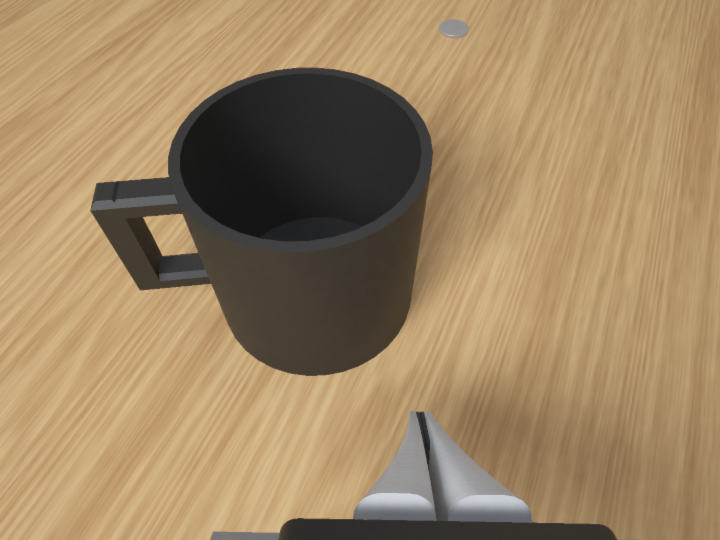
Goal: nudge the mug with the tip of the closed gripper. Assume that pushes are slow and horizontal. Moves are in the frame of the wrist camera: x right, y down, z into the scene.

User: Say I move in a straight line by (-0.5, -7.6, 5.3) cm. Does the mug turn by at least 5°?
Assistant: Yes.

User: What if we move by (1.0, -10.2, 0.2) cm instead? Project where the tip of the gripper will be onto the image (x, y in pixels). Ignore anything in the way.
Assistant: (451, 98)
